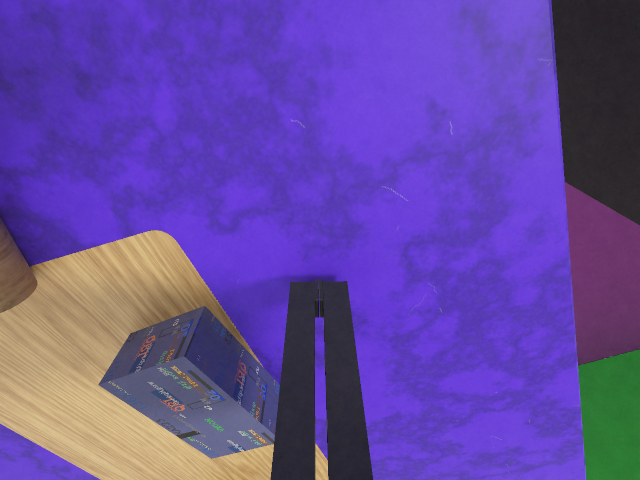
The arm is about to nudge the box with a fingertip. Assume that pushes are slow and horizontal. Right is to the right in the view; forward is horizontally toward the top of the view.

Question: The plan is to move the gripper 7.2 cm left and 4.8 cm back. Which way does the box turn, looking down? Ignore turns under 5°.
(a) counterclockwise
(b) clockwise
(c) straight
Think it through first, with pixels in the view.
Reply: The push goes from [318, 288] to [196, 350].
In the view, it goes mostly left.
The center of mass is at [208, 389]. Projected to the push's height, it's at [213, 371].
The push's line passes above the center of mass.
Pushing left, above the center of mass, turns it counterclockwise.
Answer: a
